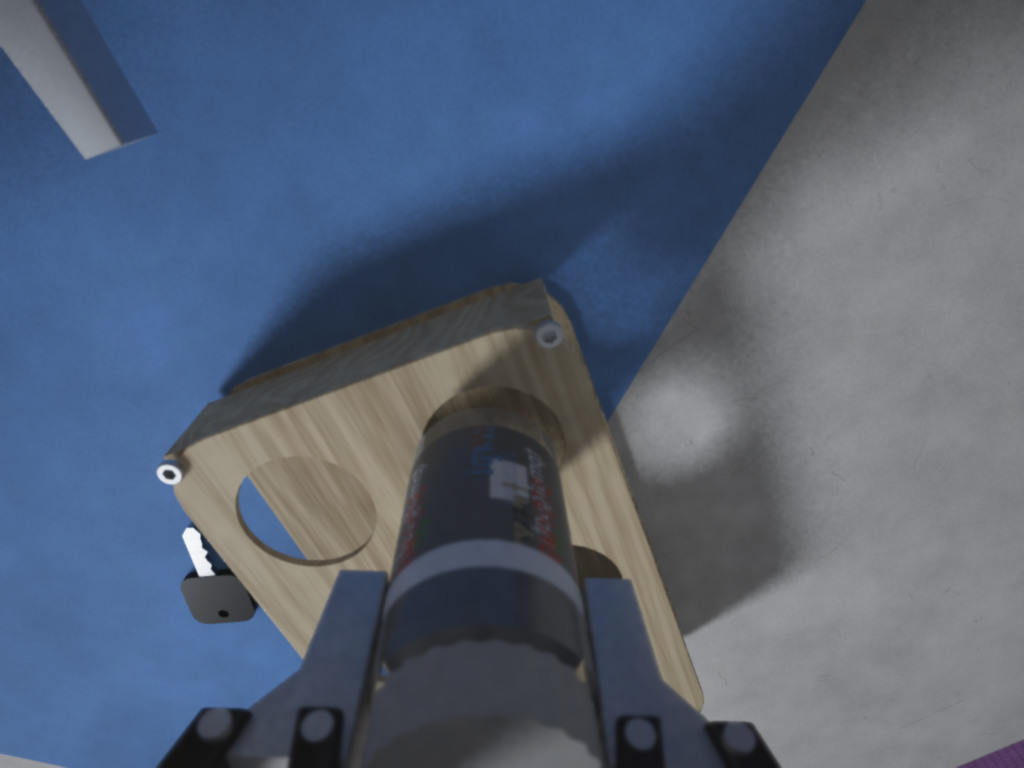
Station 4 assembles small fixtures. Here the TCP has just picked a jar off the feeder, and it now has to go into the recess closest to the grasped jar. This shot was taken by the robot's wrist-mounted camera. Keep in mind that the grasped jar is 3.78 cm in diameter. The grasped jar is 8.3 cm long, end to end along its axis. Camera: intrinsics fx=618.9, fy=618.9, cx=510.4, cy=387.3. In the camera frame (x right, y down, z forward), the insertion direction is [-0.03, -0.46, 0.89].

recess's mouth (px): (493, 450)
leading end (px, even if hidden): (485, 466)
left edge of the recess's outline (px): (420, 451)
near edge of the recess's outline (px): (493, 386)
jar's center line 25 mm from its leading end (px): (484, 529)
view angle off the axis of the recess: 33°
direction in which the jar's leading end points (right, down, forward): [-0.03, -0.46, 0.89]
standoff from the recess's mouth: 5.2 mm
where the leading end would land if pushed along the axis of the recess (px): (485, 455)
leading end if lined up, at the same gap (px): (493, 461)
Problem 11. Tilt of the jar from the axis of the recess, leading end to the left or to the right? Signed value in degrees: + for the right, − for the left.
0
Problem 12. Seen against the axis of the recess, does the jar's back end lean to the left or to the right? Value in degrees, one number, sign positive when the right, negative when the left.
0
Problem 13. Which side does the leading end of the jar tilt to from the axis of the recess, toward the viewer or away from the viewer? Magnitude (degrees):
0°
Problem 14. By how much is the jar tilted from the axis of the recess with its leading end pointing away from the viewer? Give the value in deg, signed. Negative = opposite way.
0
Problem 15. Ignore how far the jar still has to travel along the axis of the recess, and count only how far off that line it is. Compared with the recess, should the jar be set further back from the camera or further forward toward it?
Further forward
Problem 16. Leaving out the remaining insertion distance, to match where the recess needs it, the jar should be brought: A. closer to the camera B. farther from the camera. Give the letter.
A
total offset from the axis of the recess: 2.6 mm
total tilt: 0°
